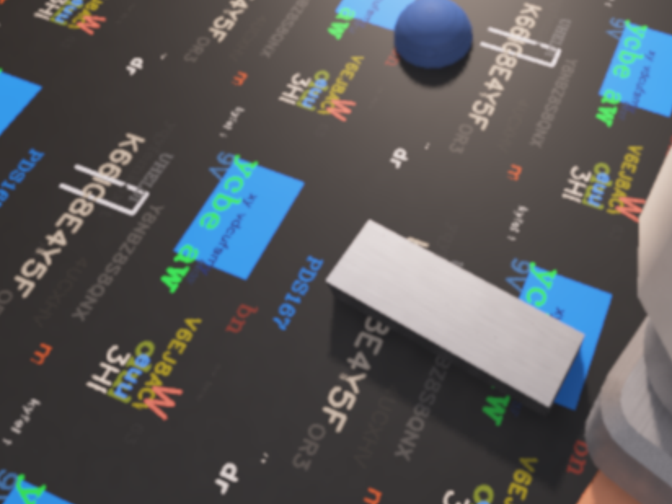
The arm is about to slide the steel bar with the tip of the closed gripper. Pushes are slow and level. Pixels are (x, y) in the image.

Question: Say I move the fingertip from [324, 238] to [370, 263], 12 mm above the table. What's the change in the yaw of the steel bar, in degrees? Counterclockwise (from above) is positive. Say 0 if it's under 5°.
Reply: 0

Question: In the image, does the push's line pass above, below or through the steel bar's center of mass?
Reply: Through it

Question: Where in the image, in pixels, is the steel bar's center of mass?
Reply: [454, 314]
